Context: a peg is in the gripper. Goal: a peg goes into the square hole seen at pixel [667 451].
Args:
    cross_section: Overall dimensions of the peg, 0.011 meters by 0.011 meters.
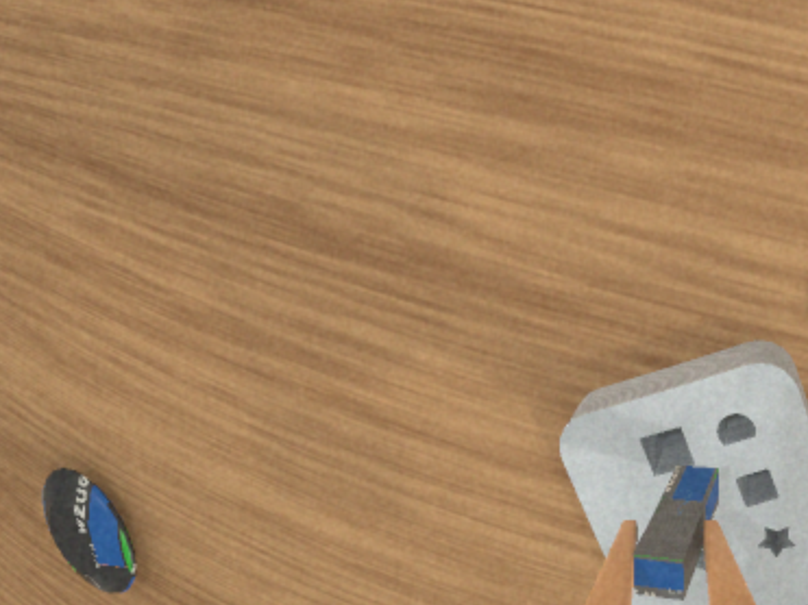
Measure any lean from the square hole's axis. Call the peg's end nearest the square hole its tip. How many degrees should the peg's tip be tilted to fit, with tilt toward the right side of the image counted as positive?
-6°
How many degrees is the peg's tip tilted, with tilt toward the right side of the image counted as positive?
6°
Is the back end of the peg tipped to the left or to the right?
left
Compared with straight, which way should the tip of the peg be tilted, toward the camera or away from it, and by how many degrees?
Away from the camera, 4°
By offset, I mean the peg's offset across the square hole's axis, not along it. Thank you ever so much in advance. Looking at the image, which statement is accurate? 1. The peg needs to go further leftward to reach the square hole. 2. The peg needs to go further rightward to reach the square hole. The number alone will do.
1
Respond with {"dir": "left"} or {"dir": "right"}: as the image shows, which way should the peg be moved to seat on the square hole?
{"dir": "left"}
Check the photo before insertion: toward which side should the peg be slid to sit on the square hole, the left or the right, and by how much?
The left, 10.1 mm
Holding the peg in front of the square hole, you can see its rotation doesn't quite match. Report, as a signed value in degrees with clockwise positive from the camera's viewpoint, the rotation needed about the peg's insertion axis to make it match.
-19 degrees
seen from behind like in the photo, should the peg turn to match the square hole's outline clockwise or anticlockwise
anticlockwise
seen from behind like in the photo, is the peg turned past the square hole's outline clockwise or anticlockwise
clockwise
